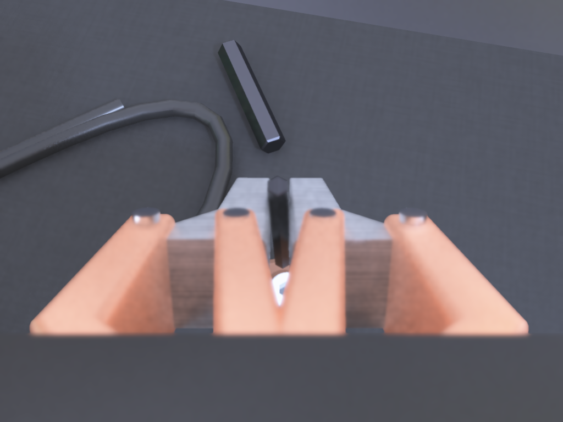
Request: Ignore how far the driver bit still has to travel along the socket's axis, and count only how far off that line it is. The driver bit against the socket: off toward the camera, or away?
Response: away
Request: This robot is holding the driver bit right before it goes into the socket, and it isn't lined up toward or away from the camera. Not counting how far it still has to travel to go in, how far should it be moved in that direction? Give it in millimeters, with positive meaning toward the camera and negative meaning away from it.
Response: +2.6 mm
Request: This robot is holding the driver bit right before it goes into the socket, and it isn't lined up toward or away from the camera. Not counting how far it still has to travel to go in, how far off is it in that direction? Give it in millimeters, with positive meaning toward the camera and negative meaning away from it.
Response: -2.6 mm
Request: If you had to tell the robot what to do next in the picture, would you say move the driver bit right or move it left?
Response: I'd say move it right.
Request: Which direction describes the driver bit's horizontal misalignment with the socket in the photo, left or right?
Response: Left
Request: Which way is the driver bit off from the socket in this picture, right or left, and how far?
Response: Left, 1.4 mm
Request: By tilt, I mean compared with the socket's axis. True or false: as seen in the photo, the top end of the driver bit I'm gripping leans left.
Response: True
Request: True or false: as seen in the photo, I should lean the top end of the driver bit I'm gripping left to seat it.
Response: False
